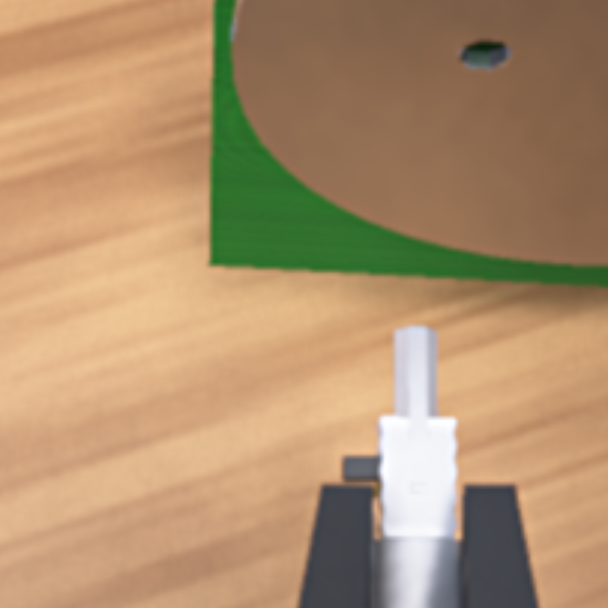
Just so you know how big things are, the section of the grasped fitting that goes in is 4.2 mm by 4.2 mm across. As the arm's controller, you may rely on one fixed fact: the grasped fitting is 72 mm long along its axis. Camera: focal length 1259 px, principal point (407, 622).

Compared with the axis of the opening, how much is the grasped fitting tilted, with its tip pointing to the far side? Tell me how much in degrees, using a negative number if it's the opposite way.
0.0

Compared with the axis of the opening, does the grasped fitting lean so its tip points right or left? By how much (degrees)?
0.0 deg

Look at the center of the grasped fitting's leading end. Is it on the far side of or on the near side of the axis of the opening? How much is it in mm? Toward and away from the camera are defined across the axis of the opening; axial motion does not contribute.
4 mm to the far side

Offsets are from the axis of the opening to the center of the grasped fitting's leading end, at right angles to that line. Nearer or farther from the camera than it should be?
farther
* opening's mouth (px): (485, 55)
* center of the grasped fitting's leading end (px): (414, 333)
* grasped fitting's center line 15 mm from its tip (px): (416, 481)
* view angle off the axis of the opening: 60.3 deg
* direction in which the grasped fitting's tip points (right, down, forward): [-0.01, -1.00, 0.10]
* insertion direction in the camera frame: [-0.01, -1.00, 0.10]
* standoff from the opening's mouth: 27 mm
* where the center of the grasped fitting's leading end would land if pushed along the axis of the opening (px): (412, 79)
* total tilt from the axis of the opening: 0.0 deg
